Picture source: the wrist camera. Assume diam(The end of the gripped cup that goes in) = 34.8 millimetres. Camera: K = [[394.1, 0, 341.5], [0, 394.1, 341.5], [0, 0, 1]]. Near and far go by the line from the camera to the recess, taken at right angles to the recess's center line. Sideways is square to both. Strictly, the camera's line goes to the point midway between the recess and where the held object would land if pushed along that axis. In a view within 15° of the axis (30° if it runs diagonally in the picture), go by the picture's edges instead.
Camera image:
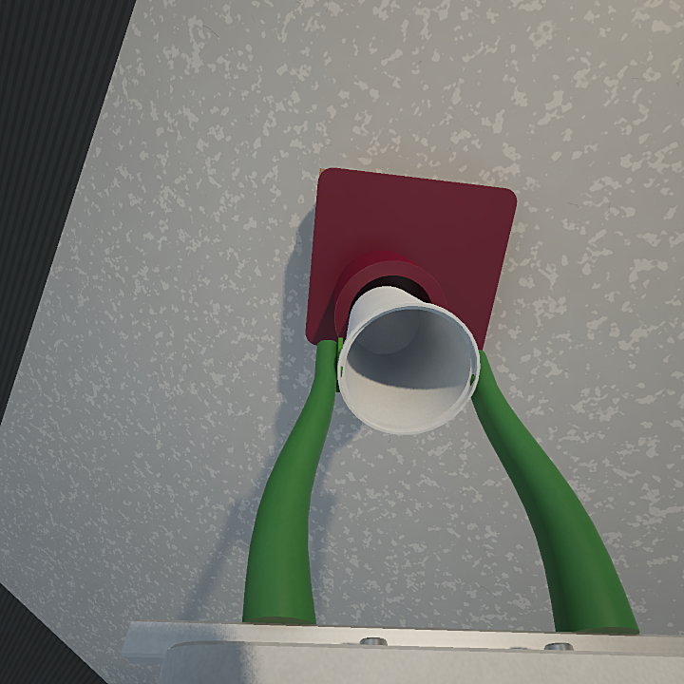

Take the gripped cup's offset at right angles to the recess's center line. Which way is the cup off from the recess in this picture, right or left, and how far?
Left, 3.4 mm

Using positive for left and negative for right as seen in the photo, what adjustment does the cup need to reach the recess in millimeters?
-3.4 mm
